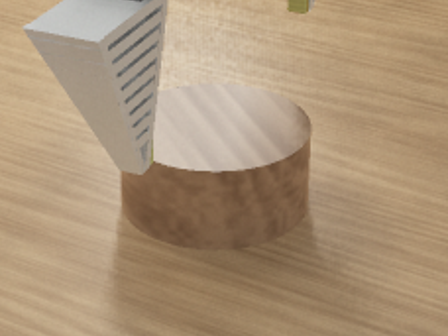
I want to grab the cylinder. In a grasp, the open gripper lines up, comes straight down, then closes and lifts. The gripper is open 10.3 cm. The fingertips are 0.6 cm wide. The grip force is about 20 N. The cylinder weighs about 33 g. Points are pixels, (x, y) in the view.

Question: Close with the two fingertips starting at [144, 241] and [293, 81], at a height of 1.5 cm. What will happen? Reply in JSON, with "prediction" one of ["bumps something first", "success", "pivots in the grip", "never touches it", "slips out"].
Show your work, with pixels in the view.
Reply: Way in: clear.
The fingers overlap it by 0.9 cm from their tips.
Width at the pads: 5.2 cm
Once gripped, the pads press on it head-on.
Weight: about 33 g
Center of mass: [214, 162], 0.3 cm horizontally from the middle of where it's gripped
The pads can hold that.
Answer: {"prediction": "success"}
